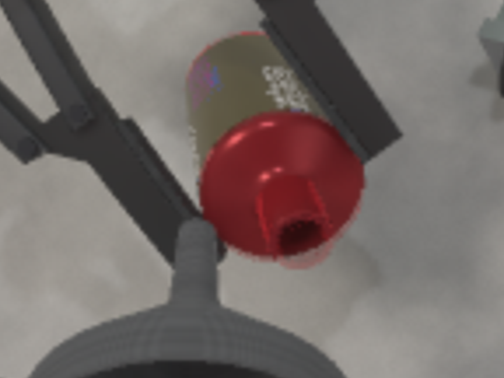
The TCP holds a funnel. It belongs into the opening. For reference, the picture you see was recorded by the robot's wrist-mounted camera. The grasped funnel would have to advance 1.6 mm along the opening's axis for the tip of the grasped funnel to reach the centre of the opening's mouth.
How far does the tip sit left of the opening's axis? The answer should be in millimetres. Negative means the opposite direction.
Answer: +20.6
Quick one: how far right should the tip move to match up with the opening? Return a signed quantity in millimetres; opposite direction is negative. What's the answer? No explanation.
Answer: +20.6
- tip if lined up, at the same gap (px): [303, 245]
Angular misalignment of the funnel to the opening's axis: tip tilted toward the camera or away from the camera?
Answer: toward
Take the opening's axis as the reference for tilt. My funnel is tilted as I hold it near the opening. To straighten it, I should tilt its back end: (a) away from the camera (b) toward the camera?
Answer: b
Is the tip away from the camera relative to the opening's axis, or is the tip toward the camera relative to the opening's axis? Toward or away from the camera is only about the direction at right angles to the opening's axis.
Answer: toward
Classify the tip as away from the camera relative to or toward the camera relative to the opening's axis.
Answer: toward
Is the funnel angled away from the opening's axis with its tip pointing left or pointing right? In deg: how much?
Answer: right, 6°
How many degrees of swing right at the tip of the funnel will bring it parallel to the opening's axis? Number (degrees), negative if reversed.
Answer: -6
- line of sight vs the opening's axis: 29°
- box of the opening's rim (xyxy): [276, 220, 326, 263]
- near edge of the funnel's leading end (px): [192, 219]
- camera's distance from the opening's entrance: 19.8 cm
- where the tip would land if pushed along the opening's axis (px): [196, 231]
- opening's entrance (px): [302, 241]
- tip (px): [196, 234]
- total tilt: 8°
